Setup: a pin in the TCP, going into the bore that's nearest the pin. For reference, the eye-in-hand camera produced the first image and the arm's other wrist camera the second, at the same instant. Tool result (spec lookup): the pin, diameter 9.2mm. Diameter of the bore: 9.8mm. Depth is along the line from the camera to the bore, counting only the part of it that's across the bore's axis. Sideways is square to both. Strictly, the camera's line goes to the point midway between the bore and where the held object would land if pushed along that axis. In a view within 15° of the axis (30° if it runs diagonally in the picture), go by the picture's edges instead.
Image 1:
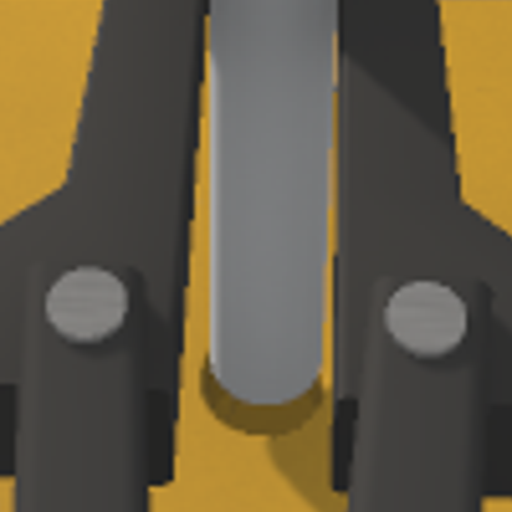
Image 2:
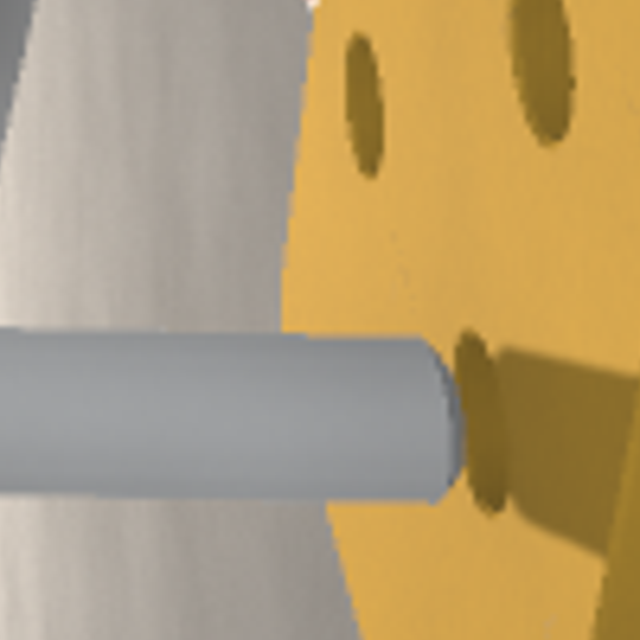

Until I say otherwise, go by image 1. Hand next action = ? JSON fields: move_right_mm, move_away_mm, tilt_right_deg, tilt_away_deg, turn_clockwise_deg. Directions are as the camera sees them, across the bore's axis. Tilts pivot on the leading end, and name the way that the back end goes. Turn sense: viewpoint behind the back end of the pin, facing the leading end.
{"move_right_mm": -0.3, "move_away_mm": 0.0, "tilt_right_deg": -2, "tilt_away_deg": 1, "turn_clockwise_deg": 0}
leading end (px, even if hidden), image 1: (265, 364)
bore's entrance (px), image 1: (263, 379)
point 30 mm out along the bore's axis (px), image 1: (256, 136)
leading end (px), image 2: (446, 419)
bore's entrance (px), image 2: (479, 422)
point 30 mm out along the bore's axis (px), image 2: (1, 418)
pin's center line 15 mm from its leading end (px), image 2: (208, 414)
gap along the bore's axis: 2.2 mm
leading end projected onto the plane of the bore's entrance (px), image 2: (480, 419)
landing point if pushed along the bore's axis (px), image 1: (266, 380)
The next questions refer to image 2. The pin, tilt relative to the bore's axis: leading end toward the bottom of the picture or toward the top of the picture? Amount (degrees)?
1° down
